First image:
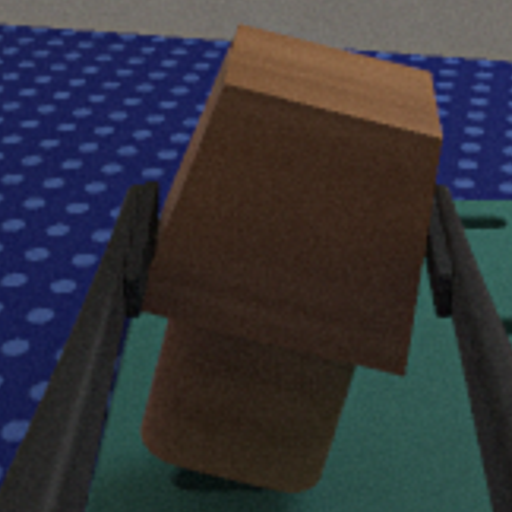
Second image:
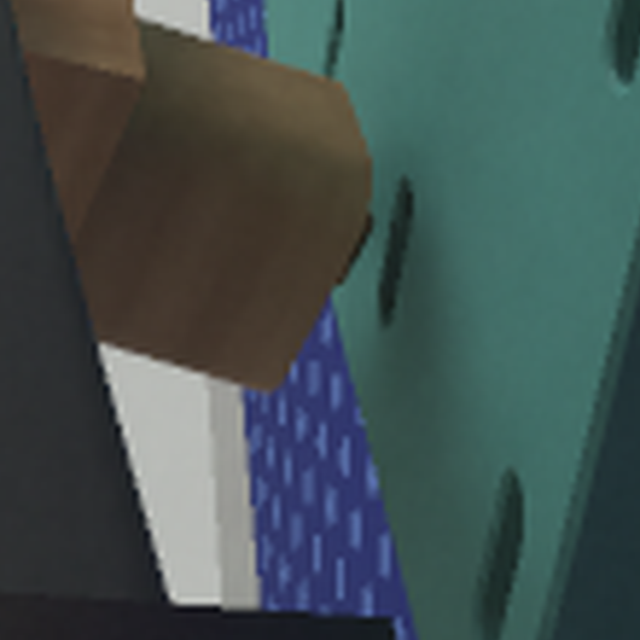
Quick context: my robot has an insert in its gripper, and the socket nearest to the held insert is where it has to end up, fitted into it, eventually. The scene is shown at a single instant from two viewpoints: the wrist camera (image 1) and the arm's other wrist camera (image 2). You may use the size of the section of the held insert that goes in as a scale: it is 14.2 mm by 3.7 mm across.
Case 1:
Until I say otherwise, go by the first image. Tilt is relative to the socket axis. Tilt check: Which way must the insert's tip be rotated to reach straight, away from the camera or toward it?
The tip must be rotated 4.0° toward the camera.
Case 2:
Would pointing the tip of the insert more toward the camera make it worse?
No
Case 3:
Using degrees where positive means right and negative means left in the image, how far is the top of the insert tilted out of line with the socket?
14.1°
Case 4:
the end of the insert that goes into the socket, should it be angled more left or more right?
right
